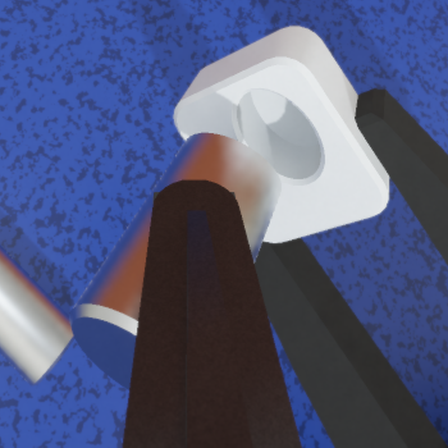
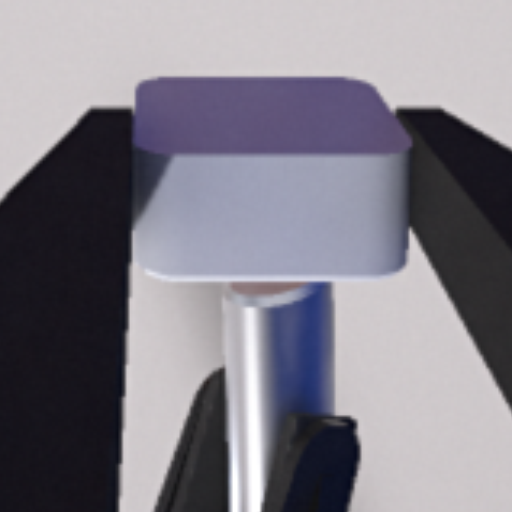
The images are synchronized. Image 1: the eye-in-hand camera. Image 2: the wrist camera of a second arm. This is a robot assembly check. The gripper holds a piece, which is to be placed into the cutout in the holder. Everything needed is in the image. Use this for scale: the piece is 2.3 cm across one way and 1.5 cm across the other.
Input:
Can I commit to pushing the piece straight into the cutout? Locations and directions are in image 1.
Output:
No. Swing the piece's rear end 3° right, pivoting on its tip. Turn it 37° clockwise, as seen from its rear end. Move the piece 6.8 mm right and 4.0 mm closer to the camera. Then slide it straight in.
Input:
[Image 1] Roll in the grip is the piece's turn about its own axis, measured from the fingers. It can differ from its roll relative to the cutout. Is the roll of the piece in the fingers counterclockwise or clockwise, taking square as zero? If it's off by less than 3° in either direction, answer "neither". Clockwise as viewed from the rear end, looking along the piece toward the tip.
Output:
clockwise
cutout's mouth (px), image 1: (277, 137)
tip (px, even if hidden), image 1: (232, 164)
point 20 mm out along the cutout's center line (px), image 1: (257, 194)
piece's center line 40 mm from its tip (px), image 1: (155, 314)
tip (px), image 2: (278, 271)
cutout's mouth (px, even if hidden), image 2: (233, 216)
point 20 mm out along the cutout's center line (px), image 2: (231, 336)
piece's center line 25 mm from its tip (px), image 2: (282, 413)
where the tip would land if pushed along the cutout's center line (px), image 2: (279, 210)
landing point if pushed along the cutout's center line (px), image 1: (244, 138)
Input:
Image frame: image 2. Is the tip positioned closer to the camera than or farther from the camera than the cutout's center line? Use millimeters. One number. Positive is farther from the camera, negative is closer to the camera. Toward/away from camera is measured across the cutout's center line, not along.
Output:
3.4
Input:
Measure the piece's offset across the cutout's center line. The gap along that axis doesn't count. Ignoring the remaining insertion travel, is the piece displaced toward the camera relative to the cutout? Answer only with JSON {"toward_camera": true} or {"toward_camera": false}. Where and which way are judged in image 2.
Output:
{"toward_camera": false}
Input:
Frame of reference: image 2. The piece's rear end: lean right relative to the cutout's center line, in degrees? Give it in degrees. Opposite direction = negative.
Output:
3
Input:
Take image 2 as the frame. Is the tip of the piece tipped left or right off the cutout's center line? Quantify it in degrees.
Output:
left, 3°
